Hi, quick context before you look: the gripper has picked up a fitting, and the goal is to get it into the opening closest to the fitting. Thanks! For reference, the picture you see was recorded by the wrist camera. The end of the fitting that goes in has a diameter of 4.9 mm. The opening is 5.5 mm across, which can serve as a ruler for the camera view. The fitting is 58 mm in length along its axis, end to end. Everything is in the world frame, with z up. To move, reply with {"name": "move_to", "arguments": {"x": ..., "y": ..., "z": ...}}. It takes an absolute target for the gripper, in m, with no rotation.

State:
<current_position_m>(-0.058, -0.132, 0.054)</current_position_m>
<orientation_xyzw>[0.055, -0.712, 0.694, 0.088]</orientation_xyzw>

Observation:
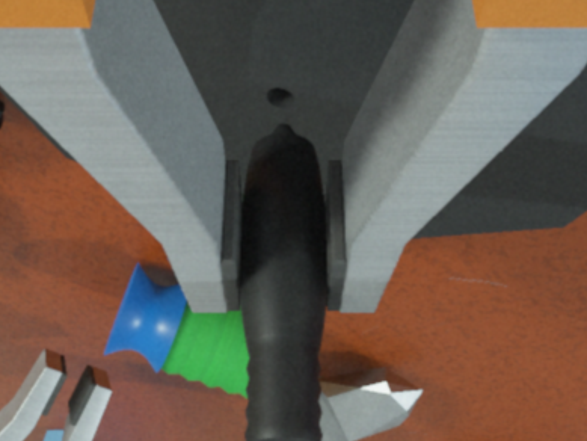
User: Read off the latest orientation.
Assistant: [0.055, -0.712, 0.694, 0.088]
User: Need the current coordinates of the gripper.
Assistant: (-0.058, -0.132, 0.054)
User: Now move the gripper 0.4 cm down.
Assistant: {"name": "move_to", "arguments": {"x": -0.058, "y": -0.132, "z": 0.050}}
